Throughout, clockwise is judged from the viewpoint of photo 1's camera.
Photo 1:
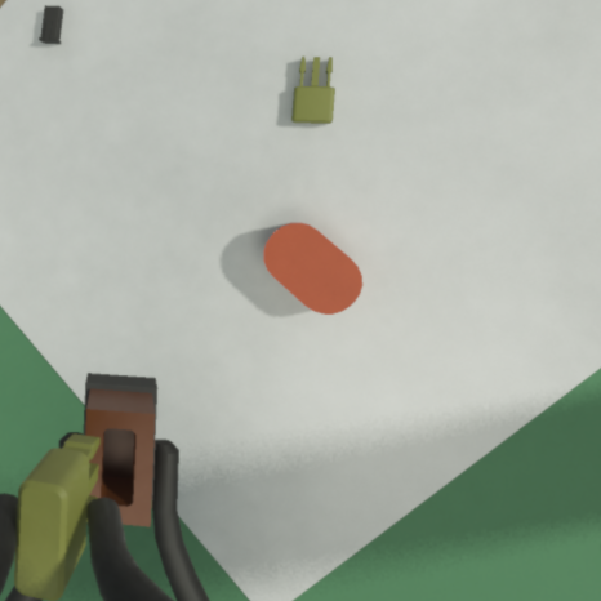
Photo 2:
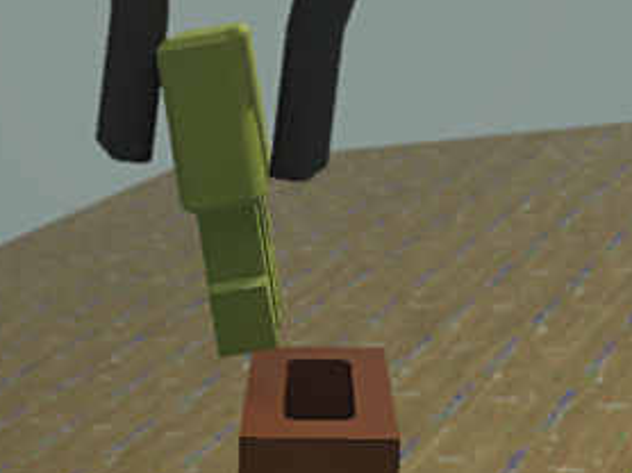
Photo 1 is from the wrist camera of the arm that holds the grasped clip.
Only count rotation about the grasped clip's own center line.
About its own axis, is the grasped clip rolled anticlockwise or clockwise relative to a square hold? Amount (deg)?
0°
